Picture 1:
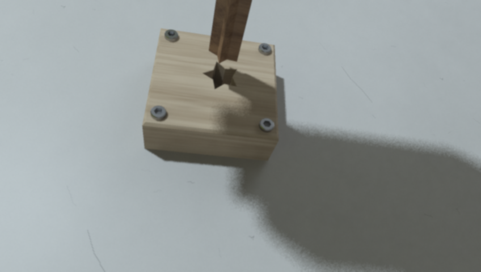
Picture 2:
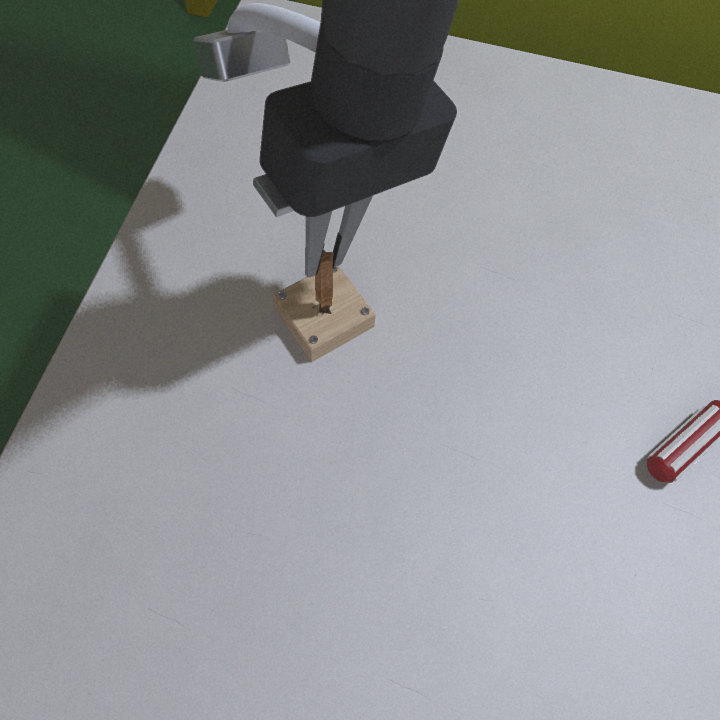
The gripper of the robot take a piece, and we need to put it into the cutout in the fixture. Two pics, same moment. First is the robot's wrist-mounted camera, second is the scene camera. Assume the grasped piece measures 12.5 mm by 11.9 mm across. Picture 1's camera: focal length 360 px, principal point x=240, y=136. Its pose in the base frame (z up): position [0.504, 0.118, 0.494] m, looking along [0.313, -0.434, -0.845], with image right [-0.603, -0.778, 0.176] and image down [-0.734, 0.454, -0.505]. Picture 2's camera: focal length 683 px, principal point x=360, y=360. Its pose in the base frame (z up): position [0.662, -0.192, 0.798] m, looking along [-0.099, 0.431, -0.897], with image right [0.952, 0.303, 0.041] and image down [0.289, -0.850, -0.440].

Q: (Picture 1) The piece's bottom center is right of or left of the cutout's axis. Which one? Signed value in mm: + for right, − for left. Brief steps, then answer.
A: Bottom at x=224, y=53, cutout at x=221, y=75
Gap along the axis ≈ 11.6 mm
Pushed straight in, it lands at x=220, y=71
Its miss has a component of 1.7 px left
Scale that way ≈ 2.29 px/mm
Offset = 1.7 / 2.29 = 0.7 mm
Answer: -0.7
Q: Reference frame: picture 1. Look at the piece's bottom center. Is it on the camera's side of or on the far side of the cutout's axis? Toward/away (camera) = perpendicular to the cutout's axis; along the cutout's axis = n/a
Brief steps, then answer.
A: Picture 1: bottom at x=224, y=53, cutout at x=221, y=75
Picture 2: bottom at x=324, y=301, cutout at x=322, y=307
Let g be the gap along the axis, d the offset away from picture 1's camera, and s the offset to the right in picture 1
s ≈ -0.8 mm
In picture 1 it looks 9.1 mm out along the axis: 0.65 g + 0.76 d = 9.1
In picture 2 it looks 4.6 mm out along the axis: 0.51 g - 0.78 d - 0.37 s = 4.6
Solving: g = 11.6 mm, d = 2.1 mm
Answer: far side
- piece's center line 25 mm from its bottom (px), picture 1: x=234, y=4
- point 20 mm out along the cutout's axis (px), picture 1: x=228, y=42
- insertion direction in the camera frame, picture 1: [-0.18, 0.50, 0.85]
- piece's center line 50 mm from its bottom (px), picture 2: x=324, y=260
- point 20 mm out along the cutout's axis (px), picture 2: x=322, y=292
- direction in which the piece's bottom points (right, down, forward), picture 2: [-0.04, 0.44, 0.90]
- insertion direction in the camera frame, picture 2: [-0.04, 0.44, 0.90]
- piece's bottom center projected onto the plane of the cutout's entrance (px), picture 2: x=325, y=309
